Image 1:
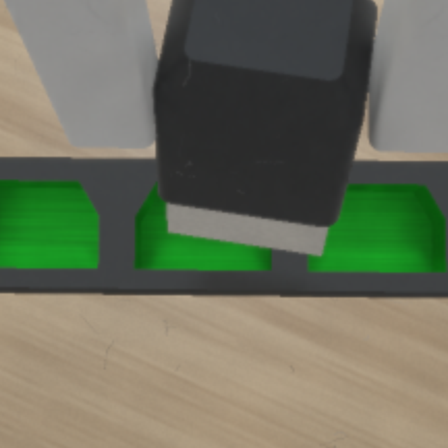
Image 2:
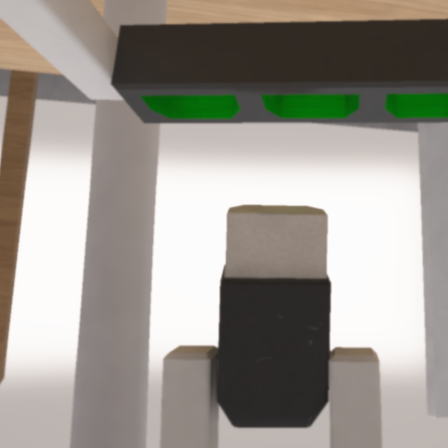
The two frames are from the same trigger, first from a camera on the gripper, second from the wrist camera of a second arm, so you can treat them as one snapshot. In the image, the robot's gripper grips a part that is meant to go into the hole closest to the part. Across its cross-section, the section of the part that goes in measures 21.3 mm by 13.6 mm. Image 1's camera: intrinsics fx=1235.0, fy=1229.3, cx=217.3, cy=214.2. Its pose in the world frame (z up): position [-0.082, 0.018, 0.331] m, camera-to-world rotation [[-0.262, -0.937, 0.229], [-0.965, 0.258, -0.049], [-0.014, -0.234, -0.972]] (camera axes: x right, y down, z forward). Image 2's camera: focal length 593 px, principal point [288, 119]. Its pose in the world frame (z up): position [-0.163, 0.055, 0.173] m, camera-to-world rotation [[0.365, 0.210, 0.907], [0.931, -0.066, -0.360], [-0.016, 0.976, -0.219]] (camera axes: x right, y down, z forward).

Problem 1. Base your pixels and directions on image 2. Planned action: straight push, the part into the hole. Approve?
Not yet. Swing the part's tail end 22° toward the camera, pivoting on its tip. Turn it 9° counterclockwise, as seen from its tail end. Shift the part 7.1 mm right and 2.8 mm toward the camera. Then push it straight in.
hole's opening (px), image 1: [203, 225]
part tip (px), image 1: [251, 201]
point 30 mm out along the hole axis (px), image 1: [197, 212]
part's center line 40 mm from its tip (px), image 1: [268, 42]
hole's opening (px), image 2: [311, 106]
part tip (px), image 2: [276, 208]
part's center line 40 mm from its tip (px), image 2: [271, 391]
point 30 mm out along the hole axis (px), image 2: [308, 237]
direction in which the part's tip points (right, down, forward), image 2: [0.03, -1.00, 0.01]
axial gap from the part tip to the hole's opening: 23.4 mm
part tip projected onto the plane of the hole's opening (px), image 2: [280, 110]
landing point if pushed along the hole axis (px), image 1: [249, 213]
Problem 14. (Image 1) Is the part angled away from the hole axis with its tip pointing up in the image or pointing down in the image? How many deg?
down, 22°
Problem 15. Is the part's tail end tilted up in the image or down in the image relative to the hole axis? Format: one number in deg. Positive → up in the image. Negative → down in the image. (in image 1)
22
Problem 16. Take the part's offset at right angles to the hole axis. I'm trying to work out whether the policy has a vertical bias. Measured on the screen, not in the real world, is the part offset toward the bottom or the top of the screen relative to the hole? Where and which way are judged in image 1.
Top
